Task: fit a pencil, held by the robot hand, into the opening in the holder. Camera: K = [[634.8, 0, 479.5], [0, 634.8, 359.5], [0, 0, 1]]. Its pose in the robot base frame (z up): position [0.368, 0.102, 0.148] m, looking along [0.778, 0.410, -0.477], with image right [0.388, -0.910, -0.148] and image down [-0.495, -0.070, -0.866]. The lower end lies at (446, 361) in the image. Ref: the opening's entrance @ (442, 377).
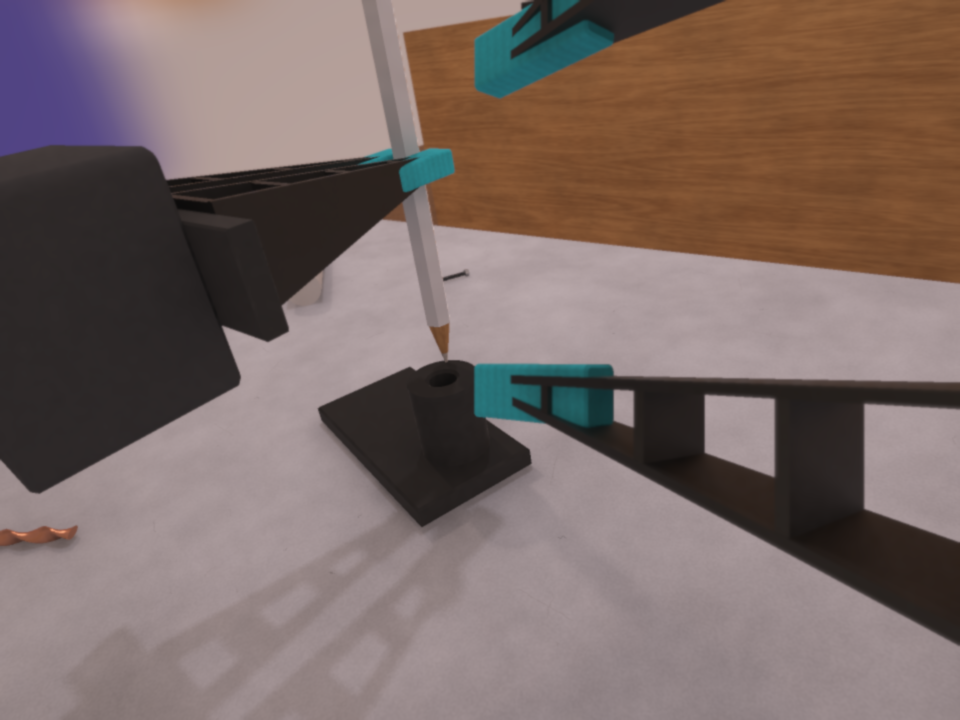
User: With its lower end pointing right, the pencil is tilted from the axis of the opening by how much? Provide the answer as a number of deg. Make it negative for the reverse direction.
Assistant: 0
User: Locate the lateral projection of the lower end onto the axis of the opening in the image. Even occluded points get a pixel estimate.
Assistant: (442, 377)
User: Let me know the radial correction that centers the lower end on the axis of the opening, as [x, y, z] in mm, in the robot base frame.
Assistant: [-10.7, -3.5, 0.0]
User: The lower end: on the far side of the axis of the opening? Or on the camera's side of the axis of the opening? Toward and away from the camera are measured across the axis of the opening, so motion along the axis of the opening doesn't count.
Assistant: far side
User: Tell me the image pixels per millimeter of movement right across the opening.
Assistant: 2.8
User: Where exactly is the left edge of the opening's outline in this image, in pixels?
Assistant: (428, 380)
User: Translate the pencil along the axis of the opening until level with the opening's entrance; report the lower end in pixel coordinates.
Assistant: (446, 362)
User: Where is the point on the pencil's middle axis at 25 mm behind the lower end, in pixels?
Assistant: (434, 299)
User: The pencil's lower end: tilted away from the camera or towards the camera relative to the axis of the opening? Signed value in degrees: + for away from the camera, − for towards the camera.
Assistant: 0
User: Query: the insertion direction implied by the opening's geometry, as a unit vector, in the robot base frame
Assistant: [0.00, 0.00, -1.00]
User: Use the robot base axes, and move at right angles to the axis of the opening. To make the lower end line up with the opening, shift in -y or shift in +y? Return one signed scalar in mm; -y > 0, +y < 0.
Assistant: 3
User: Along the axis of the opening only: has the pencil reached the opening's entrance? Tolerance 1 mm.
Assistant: yes
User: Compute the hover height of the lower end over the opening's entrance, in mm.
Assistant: 0
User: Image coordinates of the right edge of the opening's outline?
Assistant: (456, 374)
